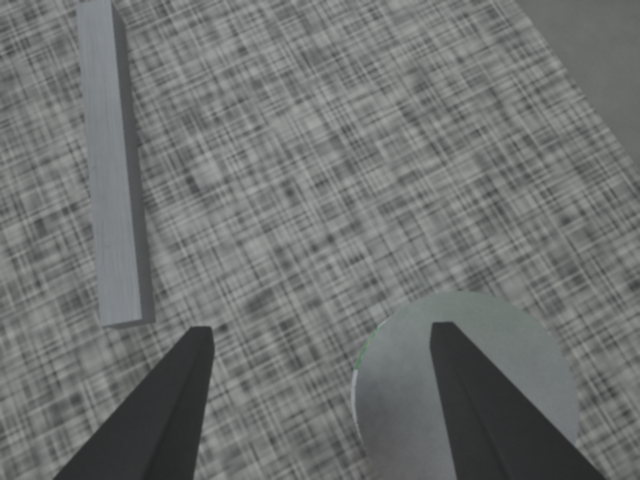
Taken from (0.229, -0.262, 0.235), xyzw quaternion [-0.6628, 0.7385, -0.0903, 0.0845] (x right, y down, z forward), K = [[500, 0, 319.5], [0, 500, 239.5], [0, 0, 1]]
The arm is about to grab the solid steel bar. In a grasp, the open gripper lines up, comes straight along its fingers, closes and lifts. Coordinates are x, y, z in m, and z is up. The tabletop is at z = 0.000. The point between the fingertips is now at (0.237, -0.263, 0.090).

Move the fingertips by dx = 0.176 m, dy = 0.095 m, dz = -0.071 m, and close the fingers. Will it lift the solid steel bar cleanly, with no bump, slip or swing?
No

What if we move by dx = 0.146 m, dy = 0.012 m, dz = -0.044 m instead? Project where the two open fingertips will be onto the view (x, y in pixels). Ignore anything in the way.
(189, 13) and (329, 10)

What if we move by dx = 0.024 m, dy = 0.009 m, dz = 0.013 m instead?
(164, 248) and (391, 244)
